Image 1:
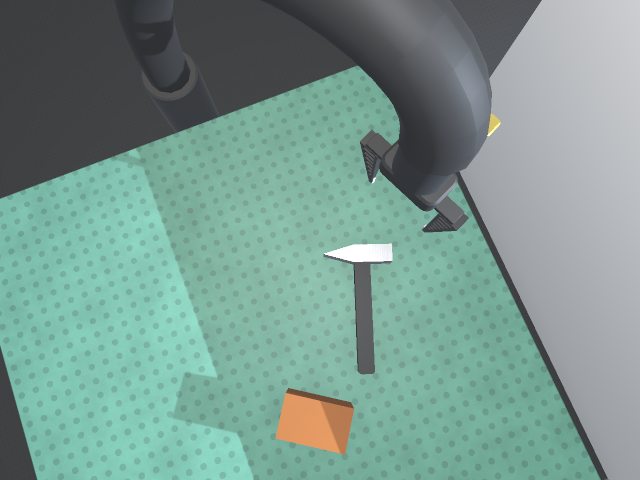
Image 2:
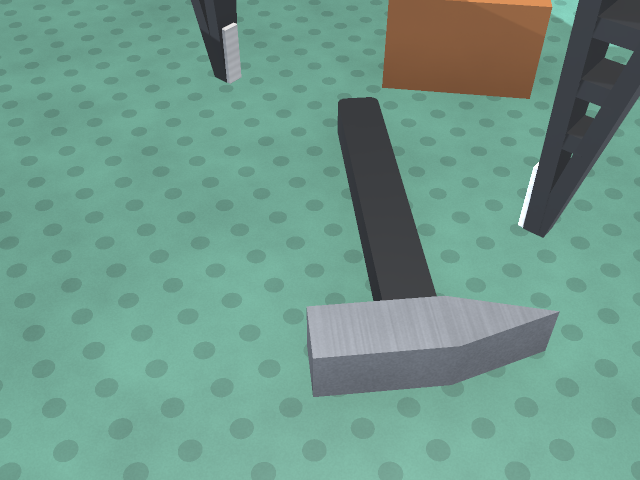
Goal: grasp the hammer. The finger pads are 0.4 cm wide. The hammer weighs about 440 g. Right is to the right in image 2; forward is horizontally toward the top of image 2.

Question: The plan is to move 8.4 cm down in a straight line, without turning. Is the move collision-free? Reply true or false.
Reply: true
